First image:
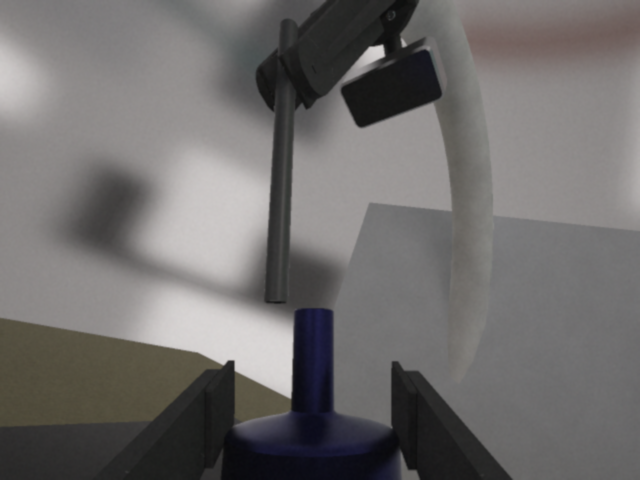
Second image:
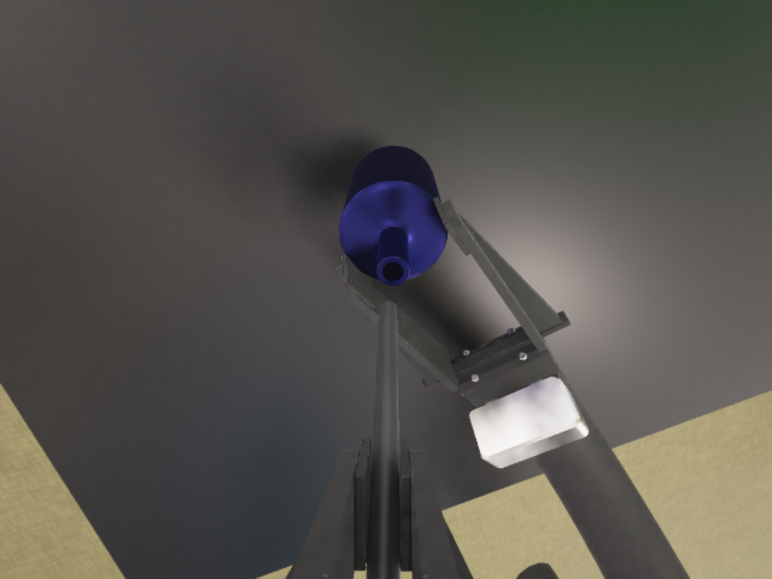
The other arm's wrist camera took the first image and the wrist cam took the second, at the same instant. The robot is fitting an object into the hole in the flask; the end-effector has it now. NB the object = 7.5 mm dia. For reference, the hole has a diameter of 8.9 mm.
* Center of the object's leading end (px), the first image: (275, 302)
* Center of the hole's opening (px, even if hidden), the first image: (313, 310)
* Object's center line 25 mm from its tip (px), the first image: (279, 225)
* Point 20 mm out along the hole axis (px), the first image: (314, 253)
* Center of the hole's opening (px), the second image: (393, 271)
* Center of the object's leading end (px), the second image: (388, 308)
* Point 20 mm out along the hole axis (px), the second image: (393, 298)
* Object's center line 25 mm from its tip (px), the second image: (387, 345)
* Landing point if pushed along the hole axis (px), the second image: (388, 307)
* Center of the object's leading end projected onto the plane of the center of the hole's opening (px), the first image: (275, 304)

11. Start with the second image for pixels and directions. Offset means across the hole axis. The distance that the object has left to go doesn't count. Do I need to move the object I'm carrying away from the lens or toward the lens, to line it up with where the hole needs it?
I need to move it toward the lens.

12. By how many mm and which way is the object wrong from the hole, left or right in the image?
1.8 mm left

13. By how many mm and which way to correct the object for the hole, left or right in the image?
1.8 mm right

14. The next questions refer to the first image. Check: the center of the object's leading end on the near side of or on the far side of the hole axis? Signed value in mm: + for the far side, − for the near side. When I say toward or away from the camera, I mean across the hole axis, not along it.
-12.5

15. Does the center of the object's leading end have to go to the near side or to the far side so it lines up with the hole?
Far side
